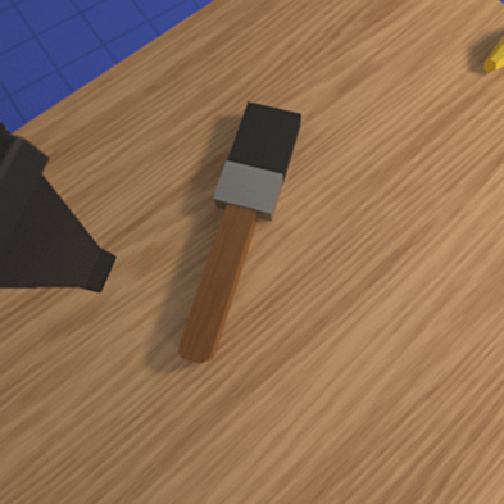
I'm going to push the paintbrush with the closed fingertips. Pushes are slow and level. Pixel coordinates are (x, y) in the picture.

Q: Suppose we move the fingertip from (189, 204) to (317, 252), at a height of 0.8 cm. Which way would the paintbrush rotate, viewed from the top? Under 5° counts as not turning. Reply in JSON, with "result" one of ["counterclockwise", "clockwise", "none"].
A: {"result": "counterclockwise"}
